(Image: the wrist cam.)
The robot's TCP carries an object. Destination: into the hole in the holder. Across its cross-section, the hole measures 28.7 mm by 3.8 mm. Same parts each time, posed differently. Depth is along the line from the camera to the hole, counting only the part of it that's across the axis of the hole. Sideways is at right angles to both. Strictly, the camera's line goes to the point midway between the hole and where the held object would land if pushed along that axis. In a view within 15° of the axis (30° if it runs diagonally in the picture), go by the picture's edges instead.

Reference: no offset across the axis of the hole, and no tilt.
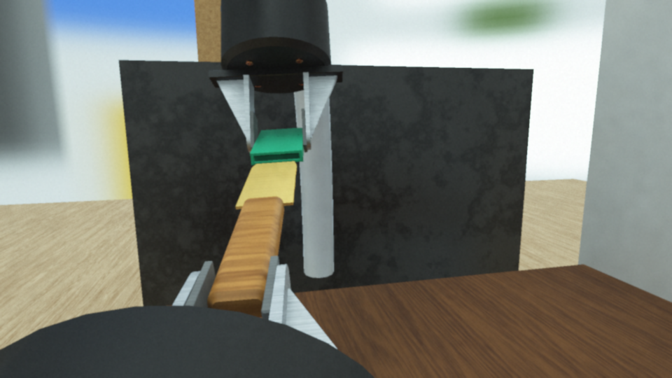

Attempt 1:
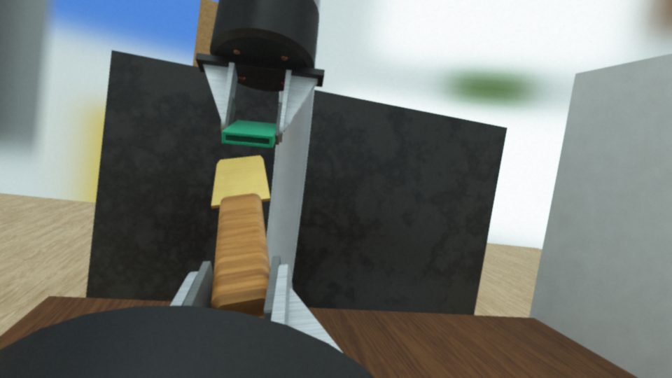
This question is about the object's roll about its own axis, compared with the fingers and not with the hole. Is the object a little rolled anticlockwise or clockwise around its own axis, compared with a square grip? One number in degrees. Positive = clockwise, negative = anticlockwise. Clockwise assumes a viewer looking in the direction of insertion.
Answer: 1
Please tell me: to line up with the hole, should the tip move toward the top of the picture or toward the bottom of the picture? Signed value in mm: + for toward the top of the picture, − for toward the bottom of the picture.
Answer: 7
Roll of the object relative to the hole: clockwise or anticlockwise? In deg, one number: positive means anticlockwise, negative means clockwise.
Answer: 10
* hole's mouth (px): [247, 139]
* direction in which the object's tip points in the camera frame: [-0.22, -0.39, 0.89]

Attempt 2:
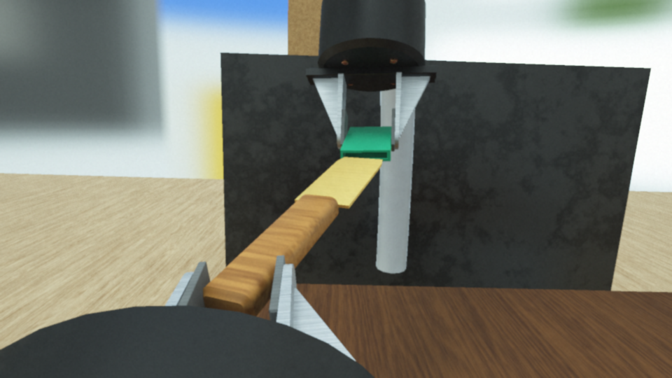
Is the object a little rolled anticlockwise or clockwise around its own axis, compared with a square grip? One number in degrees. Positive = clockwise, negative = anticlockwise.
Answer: 0
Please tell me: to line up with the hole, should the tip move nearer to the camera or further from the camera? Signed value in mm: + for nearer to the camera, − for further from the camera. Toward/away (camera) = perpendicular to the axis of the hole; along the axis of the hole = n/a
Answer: -7
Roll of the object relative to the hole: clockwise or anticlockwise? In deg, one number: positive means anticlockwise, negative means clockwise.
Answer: 0
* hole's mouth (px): [365, 155]
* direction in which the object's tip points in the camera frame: [0.35, -0.38, 0.85]

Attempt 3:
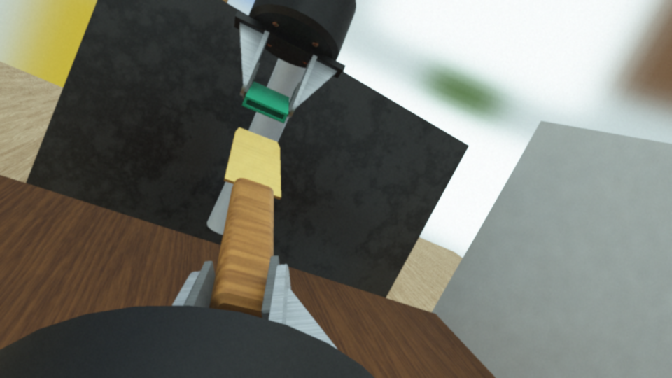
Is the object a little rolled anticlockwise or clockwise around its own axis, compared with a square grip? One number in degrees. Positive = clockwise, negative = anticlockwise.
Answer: 29
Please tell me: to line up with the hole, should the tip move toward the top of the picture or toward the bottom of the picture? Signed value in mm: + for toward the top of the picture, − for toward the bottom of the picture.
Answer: 0
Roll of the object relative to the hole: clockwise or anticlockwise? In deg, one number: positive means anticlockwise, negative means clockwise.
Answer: 0
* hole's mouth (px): [265, 109]
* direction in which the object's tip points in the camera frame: [-0.13, -0.50, 0.86]

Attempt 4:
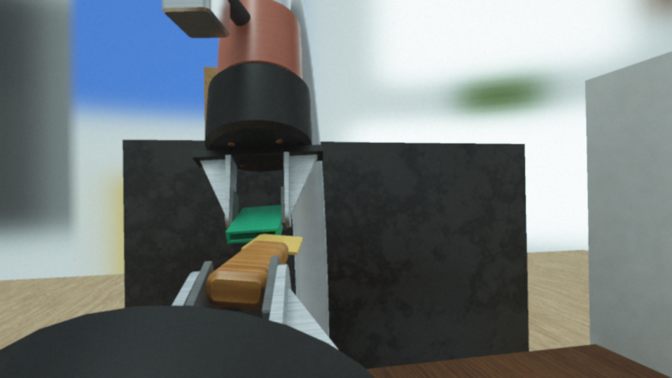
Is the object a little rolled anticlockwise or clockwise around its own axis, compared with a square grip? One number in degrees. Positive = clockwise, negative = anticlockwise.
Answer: 9
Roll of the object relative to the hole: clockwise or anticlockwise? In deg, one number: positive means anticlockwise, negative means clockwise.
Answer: -9
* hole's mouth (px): [252, 235]
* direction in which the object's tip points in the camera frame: [-0.04, 0.00, 1.00]

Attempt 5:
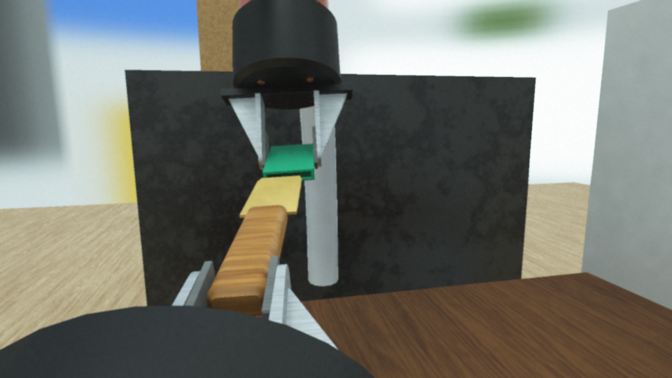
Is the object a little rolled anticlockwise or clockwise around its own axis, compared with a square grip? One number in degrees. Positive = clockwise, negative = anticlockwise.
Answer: 0
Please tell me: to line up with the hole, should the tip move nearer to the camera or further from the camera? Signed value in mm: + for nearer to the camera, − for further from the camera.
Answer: -2
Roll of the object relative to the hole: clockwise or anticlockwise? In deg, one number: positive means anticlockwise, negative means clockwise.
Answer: 0
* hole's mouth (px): [288, 175]
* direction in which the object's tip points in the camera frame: [-0.04, -0.30, 0.95]
